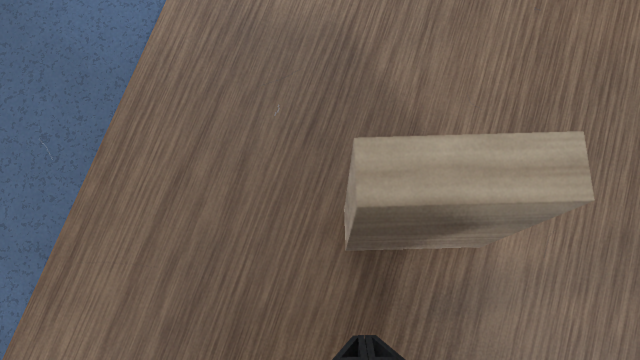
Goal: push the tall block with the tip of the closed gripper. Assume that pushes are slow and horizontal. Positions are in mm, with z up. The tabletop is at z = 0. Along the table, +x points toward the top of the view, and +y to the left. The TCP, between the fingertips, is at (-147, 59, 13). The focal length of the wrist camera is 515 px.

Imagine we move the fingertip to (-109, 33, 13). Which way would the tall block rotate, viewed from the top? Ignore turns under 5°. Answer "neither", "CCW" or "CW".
CCW
